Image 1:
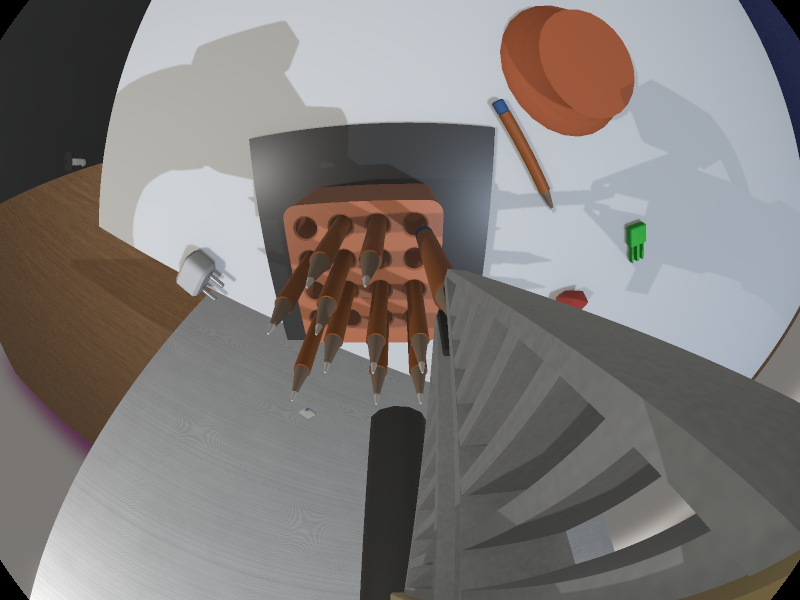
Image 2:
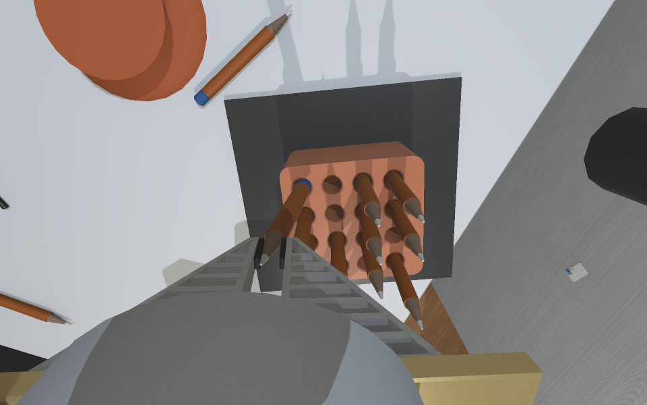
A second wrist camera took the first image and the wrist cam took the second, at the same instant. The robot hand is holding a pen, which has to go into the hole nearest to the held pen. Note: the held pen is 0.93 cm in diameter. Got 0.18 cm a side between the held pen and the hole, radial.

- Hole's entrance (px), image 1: (415, 224)
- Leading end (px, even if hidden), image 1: (424, 234)
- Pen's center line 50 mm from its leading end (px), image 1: (437, 265)
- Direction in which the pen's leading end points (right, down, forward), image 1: [-0.02, -0.43, 0.90]
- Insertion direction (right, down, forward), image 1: [-0.01, -0.52, 0.85]
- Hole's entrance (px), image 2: (301, 188)
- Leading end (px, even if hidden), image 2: (304, 185)
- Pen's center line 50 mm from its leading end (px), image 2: (288, 214)
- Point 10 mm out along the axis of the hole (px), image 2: (300, 193)
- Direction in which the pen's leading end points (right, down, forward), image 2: [0.10, -0.34, 0.94]
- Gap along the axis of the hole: 7.8 mm
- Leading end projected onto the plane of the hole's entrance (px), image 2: (305, 181)
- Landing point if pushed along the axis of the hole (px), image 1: (422, 229)

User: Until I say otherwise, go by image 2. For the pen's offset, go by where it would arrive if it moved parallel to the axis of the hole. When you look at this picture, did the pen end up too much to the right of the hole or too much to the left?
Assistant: right

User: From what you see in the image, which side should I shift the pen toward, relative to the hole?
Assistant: The left

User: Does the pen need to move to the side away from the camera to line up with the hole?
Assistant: Yes

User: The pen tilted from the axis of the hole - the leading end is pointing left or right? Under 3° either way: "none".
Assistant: Right
